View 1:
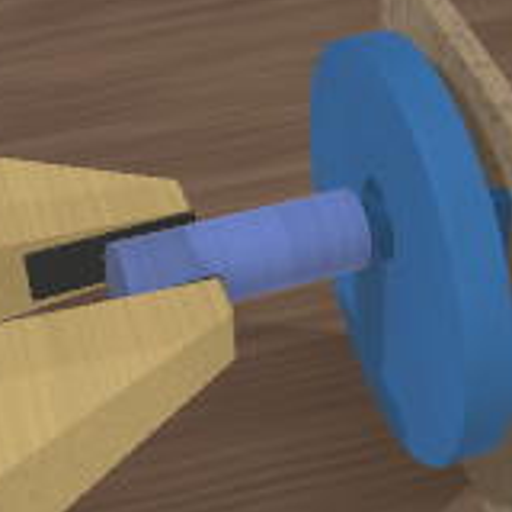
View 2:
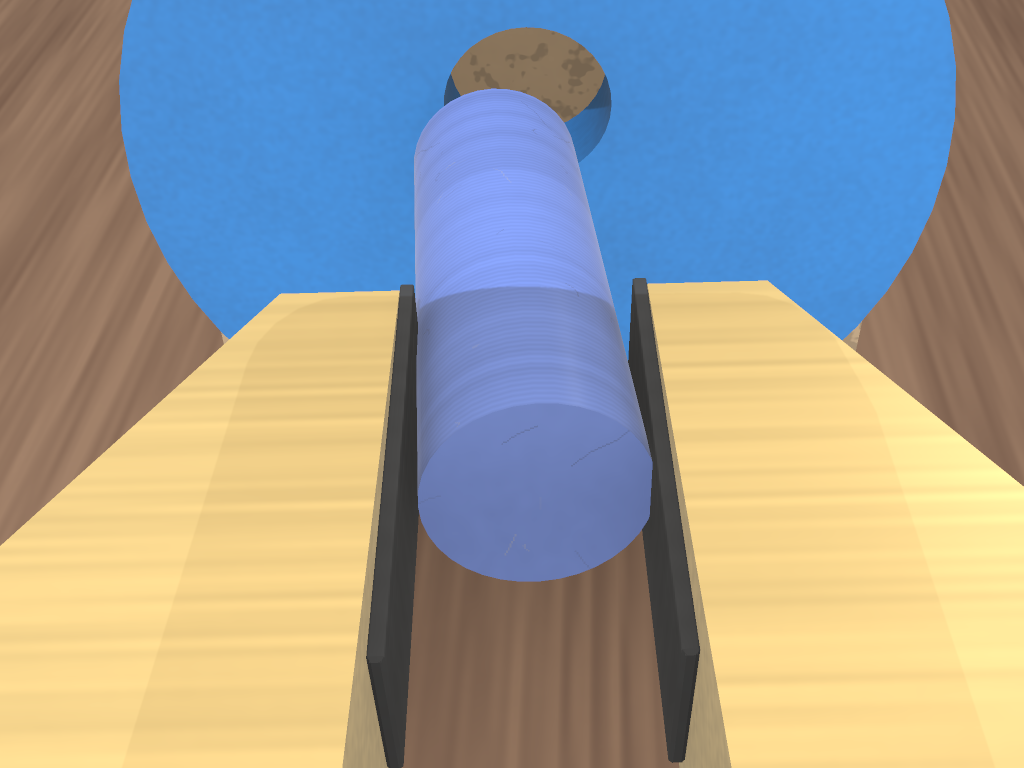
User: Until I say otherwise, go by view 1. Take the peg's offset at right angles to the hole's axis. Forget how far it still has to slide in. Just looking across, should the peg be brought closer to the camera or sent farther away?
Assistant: closer
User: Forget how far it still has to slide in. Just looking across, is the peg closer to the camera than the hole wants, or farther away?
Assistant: farther away
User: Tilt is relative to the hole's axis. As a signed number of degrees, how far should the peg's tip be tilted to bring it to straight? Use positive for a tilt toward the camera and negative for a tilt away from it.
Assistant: +7°
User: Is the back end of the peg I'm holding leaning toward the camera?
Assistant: Yes.
